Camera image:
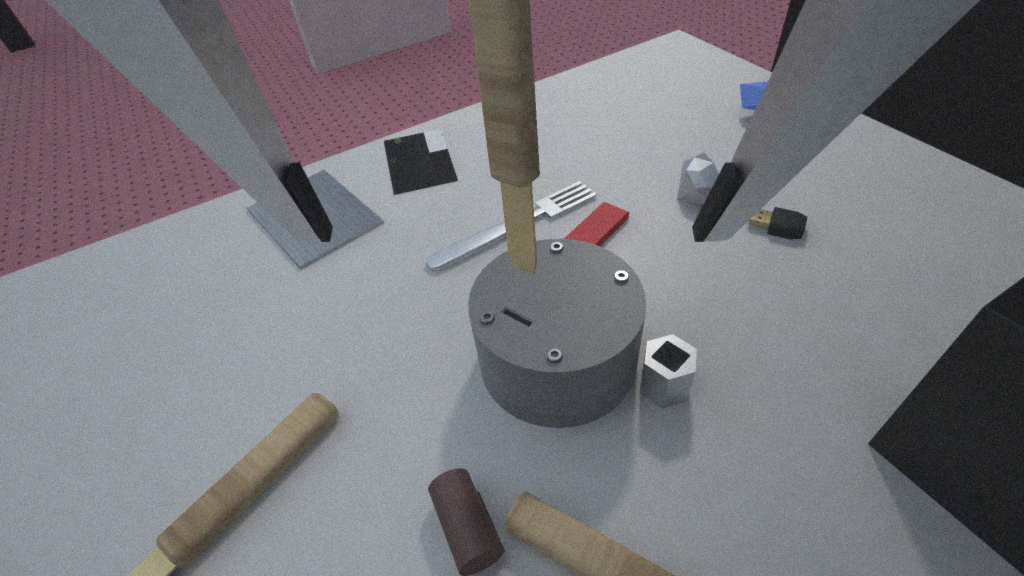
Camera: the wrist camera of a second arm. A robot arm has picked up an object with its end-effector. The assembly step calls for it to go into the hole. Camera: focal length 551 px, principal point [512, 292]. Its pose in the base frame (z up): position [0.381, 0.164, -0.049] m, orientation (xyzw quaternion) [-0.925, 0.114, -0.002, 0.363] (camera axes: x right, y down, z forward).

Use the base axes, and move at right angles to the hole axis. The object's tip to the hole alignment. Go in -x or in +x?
-x
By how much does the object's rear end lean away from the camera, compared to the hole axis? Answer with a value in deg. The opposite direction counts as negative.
+7
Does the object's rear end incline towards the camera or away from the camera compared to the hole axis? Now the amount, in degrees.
Away, 7 degrees
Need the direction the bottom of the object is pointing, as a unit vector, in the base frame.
[-0.02, -0.12, -0.99]
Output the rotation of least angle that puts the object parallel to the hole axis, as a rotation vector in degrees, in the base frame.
[7, -1, 0]
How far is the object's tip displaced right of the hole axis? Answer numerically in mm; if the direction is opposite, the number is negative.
+4.7
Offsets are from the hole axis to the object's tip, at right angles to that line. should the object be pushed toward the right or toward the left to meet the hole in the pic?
toward the left
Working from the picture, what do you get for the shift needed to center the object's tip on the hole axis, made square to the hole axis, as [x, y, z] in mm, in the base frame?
[-4.5, 1.5, 0.0]
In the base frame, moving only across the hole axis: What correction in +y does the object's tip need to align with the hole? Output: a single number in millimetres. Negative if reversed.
+1.5
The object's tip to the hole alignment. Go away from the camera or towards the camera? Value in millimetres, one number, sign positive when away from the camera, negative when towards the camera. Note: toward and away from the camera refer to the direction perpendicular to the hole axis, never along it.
+0.8
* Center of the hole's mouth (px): [517, 316]
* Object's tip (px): [523, 270]
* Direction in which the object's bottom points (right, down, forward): [0.08, 0.75, 0.65]
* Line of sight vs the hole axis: 40 degrees
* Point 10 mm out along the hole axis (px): [515, 301]
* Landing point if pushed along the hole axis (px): [528, 316]
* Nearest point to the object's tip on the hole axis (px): [512, 270]
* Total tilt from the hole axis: 7 degrees
